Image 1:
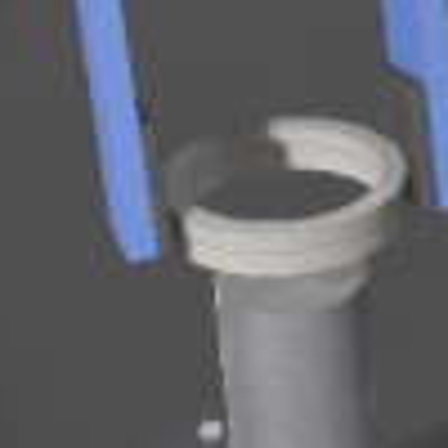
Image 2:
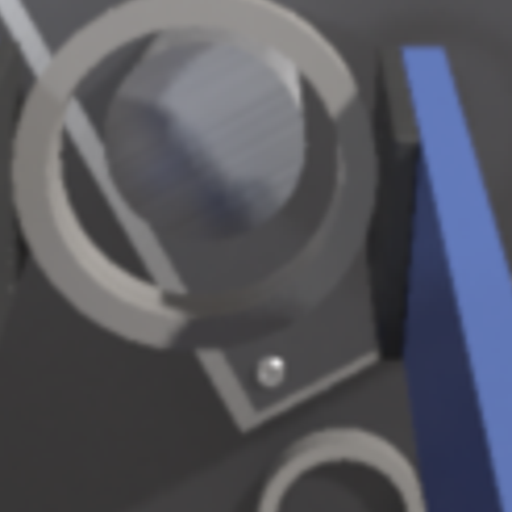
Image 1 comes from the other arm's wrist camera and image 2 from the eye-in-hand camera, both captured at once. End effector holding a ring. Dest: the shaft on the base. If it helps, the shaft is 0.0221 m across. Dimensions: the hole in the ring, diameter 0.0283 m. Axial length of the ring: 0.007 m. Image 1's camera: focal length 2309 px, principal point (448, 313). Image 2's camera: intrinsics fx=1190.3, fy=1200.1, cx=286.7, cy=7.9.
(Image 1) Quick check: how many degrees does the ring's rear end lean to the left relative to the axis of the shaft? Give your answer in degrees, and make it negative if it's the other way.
0
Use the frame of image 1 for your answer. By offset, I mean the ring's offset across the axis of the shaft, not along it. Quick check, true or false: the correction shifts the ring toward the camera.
False
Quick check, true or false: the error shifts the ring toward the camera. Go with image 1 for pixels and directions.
True
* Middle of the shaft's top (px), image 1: (290, 274)
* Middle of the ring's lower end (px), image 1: (285, 215)
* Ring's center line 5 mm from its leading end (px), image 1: (282, 184)
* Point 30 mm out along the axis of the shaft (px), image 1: (273, 85)
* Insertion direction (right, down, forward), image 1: [0.04, 0.86, 0.52]
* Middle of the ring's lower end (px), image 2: (199, 157)
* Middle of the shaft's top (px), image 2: (204, 142)
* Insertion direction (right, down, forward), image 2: [-0.01, -0.11, 0.99]
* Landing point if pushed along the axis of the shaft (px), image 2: (205, 136)
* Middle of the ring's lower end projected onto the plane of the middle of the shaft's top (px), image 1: (290, 277)
